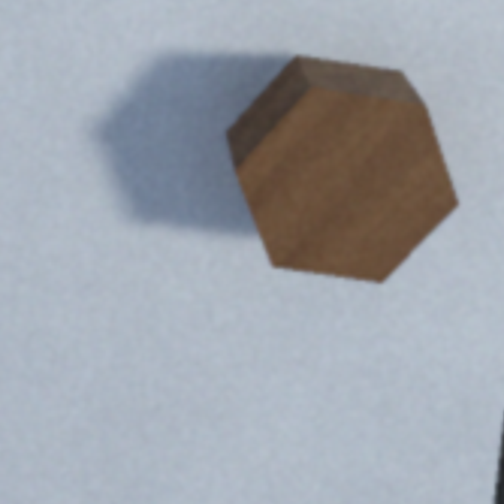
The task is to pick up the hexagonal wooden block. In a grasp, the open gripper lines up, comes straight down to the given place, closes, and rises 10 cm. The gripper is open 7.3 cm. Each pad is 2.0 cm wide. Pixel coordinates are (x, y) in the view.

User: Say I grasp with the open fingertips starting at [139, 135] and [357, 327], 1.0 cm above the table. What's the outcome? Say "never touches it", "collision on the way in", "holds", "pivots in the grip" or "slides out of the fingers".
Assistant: slides out of the fingers
